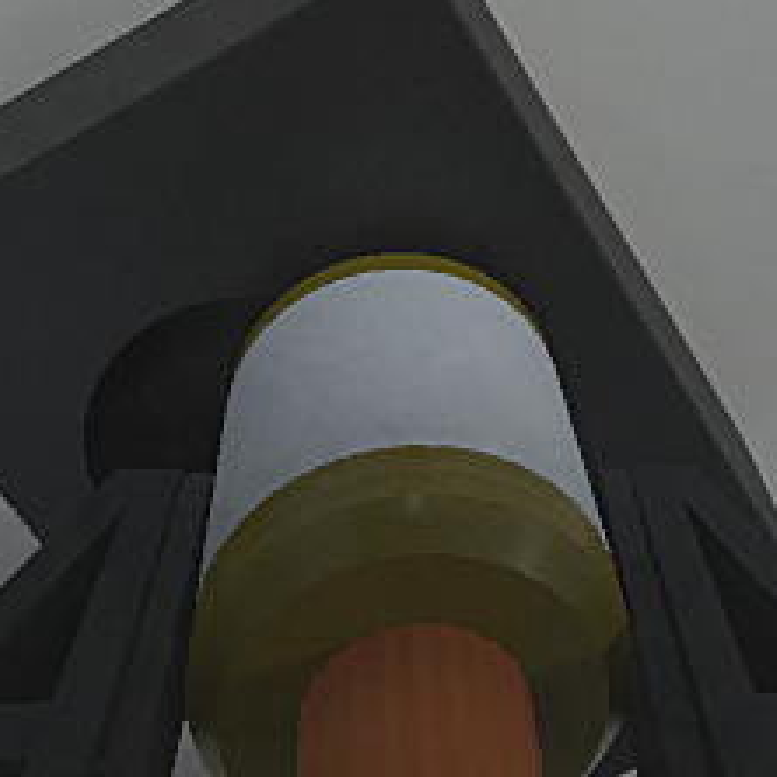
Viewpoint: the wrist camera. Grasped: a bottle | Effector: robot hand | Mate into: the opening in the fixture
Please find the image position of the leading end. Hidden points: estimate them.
x=393, y=383

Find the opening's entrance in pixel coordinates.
x=250, y=443

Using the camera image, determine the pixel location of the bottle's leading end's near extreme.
x=405, y=263

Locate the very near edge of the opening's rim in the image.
x=260, y=296

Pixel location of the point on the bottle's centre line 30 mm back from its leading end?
x=417, y=730

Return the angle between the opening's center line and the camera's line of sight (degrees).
39°

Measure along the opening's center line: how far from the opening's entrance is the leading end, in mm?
0.5 mm

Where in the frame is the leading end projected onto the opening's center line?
x=249, y=447

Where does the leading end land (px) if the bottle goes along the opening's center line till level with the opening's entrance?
x=393, y=379

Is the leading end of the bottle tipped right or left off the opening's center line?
Left

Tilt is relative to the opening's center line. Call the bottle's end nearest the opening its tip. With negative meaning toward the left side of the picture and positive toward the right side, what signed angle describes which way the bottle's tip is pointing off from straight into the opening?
-2°

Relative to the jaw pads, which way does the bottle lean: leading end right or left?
Left

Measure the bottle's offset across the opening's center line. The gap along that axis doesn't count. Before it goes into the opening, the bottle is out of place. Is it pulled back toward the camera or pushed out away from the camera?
Pulled back

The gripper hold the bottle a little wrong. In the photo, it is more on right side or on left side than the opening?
Right side

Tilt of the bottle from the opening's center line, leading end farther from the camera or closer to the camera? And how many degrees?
0°
